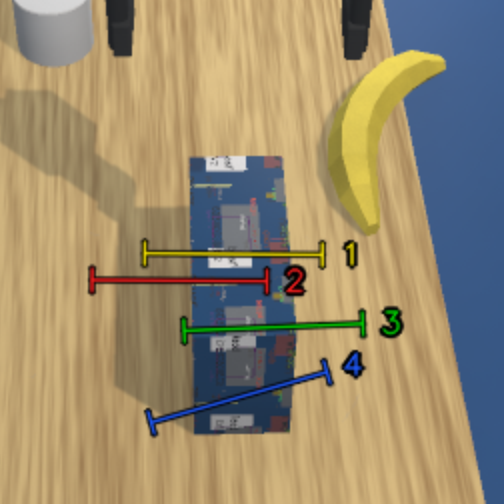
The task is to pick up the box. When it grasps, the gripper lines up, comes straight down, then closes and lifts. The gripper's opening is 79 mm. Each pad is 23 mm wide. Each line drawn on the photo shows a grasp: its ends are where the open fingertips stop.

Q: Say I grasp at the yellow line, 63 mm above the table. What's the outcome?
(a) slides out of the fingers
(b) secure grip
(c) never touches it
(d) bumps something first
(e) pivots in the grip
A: b
